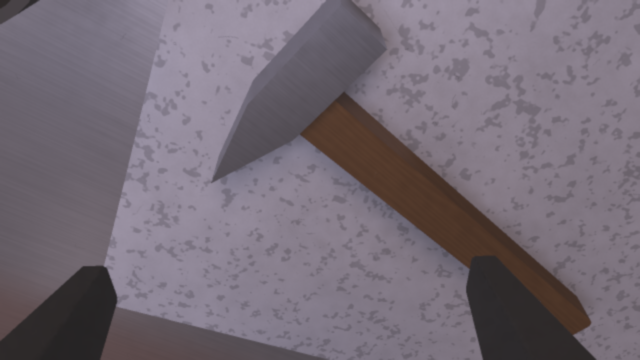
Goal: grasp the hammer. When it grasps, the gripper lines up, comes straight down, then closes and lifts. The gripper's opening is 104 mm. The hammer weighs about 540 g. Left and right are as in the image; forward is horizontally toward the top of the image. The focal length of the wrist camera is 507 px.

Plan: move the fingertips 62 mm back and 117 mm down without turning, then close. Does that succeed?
No.
